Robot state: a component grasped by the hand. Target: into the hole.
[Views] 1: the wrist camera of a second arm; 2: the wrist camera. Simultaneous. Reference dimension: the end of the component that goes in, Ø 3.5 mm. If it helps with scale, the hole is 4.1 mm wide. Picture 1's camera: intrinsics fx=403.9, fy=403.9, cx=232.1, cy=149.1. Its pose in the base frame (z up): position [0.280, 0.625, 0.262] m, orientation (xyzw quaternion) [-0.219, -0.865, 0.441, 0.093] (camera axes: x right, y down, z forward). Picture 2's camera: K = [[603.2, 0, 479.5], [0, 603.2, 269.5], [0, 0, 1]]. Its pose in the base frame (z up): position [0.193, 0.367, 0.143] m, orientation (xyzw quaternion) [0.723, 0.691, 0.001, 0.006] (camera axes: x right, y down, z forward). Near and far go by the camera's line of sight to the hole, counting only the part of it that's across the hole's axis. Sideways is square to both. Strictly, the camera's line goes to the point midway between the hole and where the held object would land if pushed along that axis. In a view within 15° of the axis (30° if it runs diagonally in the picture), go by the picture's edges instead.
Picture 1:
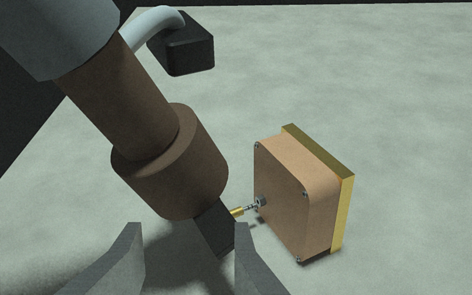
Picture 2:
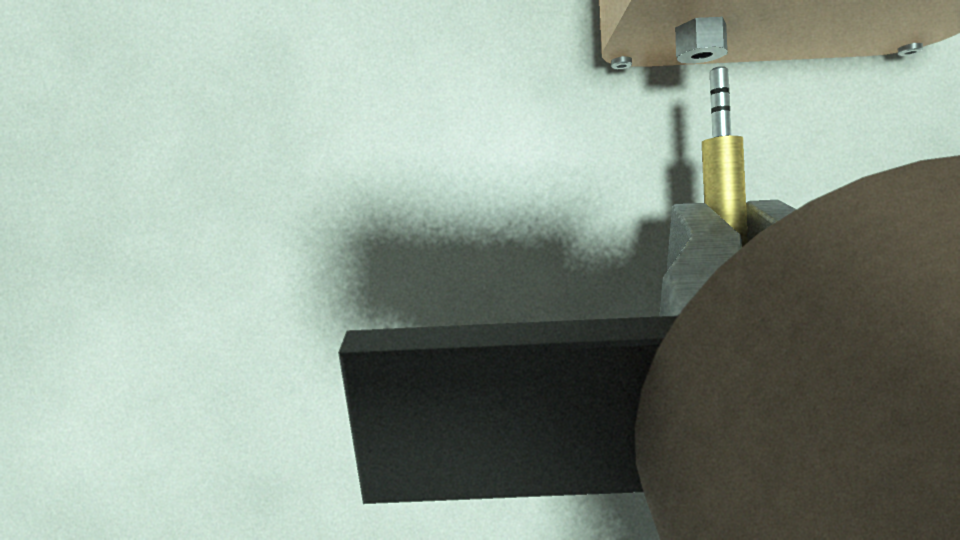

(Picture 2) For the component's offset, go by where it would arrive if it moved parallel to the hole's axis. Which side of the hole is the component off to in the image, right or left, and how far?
Right, 3.0 mm
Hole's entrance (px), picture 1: (257, 201)
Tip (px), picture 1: (256, 204)
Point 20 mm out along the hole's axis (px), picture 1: (236, 210)
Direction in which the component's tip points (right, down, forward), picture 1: [0.89, -0.30, 0.36]
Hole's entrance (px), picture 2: (701, 55)
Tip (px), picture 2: (718, 68)
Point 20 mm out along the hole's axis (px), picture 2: (706, 156)
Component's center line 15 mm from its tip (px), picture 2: (722, 144)
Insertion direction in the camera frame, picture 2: [-0.04, -1.00, -0.01]
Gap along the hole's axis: 3.0 mm
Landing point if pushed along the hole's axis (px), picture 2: (718, 53)
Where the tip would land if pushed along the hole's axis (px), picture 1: (259, 203)
